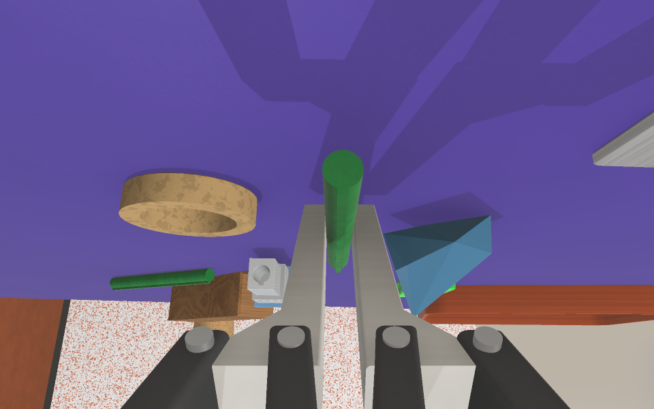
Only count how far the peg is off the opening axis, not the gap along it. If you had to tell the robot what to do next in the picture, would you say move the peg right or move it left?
I'd say move it left.
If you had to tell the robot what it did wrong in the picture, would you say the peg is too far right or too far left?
I'd say it's too far right.
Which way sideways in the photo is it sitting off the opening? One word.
right
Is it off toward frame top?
No
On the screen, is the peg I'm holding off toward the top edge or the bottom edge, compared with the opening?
bottom
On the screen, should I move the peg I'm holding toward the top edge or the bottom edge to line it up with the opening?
top
